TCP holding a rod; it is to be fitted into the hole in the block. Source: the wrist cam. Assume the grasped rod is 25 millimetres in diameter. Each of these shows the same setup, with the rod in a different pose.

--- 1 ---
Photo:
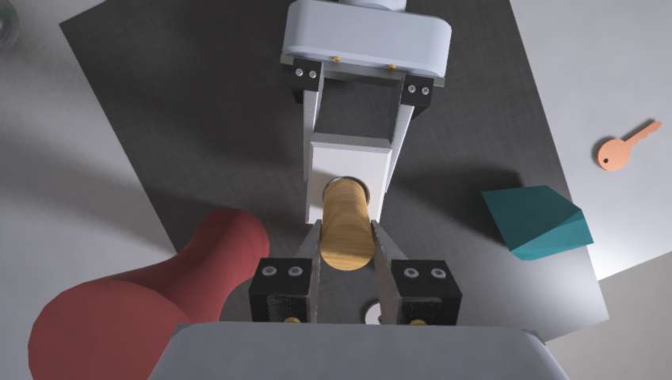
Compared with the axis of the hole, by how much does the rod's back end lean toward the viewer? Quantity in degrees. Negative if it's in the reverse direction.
+3
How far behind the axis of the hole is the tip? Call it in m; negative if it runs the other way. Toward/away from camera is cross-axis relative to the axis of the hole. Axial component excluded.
0.000
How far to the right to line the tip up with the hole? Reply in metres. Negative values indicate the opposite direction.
+0.001
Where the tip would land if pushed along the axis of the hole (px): [344, 197]
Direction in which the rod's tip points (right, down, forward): [0.03, -0.40, 0.91]

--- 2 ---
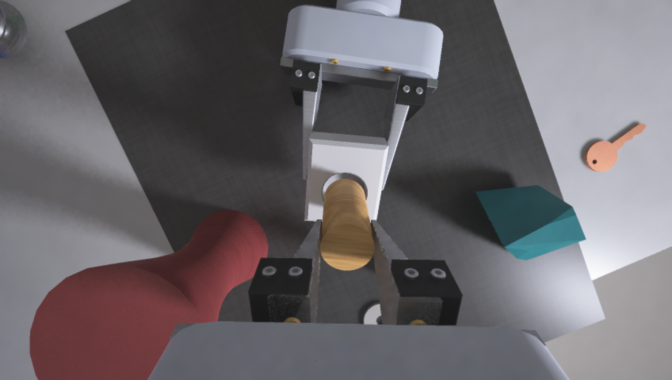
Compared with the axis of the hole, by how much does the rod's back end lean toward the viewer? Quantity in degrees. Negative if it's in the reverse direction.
0
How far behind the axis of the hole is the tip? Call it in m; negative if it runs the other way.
0.000
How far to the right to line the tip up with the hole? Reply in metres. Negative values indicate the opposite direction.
0.000
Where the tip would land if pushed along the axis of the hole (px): [344, 193]
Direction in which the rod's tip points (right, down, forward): [0.03, -0.40, 0.91]

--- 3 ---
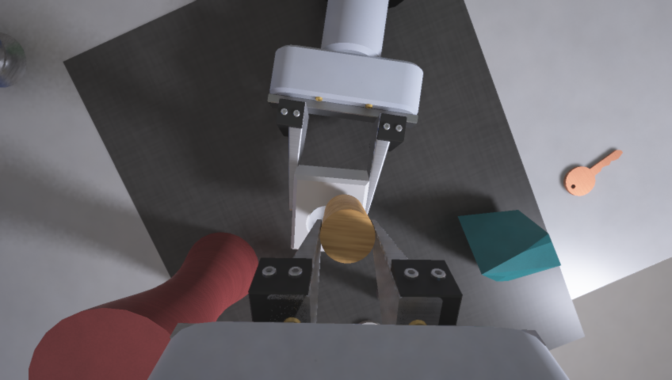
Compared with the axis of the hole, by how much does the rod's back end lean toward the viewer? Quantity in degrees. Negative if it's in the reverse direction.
+17
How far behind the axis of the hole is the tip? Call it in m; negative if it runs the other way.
-0.013
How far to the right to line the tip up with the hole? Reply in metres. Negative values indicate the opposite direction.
-0.010
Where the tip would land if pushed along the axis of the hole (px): [344, 207]
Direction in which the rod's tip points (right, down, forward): [0.03, -0.11, 0.99]

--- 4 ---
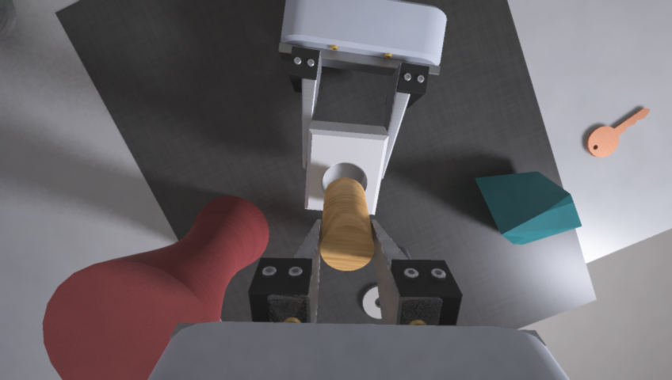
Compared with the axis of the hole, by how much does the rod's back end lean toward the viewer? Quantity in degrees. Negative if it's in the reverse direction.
+3
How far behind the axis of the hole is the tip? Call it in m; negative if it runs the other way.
+0.004
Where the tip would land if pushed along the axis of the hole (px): [344, 188]
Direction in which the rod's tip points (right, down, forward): [0.03, -0.43, 0.90]

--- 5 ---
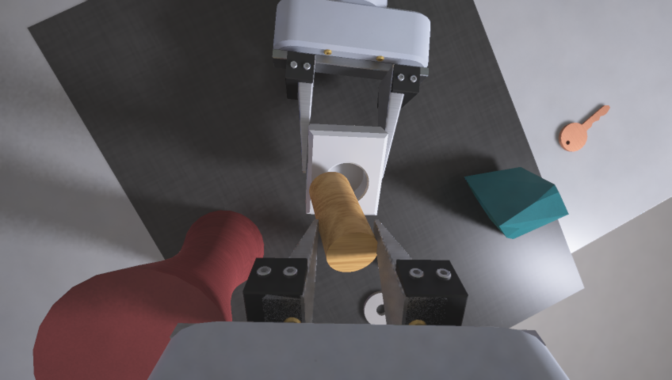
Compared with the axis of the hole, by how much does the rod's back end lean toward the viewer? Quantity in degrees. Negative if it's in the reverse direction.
-11
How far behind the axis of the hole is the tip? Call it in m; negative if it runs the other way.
-0.003
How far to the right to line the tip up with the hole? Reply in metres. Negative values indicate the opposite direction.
+0.011
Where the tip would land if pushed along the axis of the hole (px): [328, 184]
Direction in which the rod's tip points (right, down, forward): [-0.19, -0.54, 0.82]

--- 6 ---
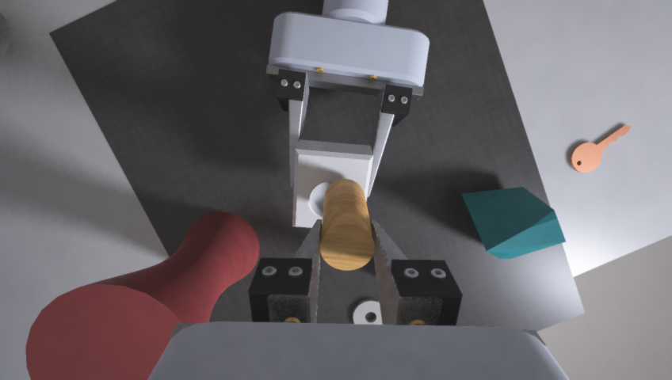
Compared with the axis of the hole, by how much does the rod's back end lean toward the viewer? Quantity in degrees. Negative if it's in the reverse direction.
+3
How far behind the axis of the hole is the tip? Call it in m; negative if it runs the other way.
-0.007
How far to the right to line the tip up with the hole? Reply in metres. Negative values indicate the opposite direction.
-0.009
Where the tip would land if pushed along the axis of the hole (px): [344, 192]
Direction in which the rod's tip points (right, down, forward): [0.03, -0.40, 0.91]

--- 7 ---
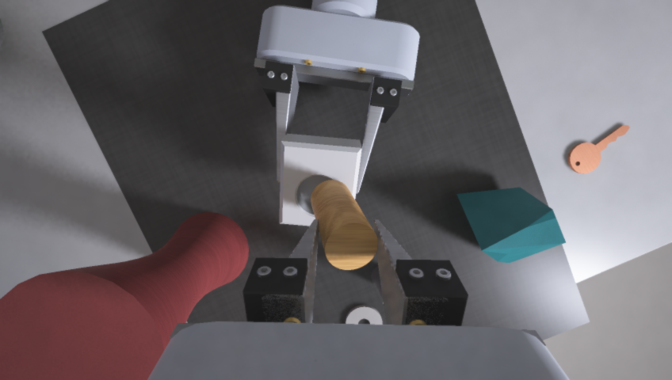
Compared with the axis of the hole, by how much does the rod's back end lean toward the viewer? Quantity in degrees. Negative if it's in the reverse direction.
+2
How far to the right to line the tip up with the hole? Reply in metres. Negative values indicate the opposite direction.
-0.008
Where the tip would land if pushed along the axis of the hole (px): [330, 196]
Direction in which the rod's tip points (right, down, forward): [-0.16, -0.38, 0.91]

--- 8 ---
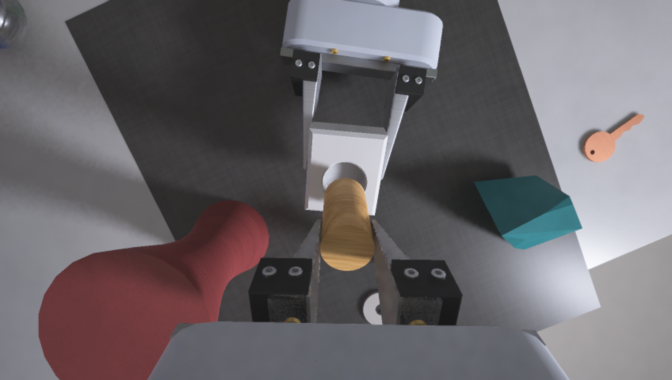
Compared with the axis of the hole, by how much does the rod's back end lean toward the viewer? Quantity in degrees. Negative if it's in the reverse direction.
0
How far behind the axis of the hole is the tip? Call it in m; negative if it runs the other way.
+0.004
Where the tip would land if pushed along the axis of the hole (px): [344, 189]
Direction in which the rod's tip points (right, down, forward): [0.03, -0.42, 0.91]
